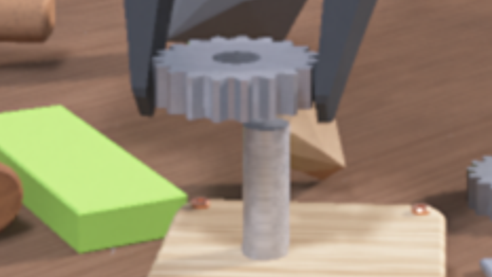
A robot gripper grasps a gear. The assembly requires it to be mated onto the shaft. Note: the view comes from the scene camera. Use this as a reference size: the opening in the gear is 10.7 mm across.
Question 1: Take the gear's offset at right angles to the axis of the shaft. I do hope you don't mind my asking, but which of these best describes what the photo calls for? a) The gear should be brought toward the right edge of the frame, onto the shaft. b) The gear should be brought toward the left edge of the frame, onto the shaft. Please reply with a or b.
a
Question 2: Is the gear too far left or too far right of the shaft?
left
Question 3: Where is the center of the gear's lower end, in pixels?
[236, 98]
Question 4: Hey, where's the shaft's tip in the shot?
[266, 123]
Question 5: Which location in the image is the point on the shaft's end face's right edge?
[289, 123]
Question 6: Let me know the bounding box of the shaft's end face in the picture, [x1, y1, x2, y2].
[242, 117, 289, 130]
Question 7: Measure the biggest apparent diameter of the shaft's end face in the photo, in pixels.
47
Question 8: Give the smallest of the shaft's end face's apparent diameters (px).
14
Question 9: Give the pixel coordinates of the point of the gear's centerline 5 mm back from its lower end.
[236, 76]
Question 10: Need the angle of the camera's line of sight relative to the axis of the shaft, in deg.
73
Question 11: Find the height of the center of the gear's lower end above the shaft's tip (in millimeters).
5.3
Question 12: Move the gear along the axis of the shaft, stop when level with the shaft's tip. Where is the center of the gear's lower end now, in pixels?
[236, 121]
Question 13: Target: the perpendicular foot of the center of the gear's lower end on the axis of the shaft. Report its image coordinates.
[266, 100]
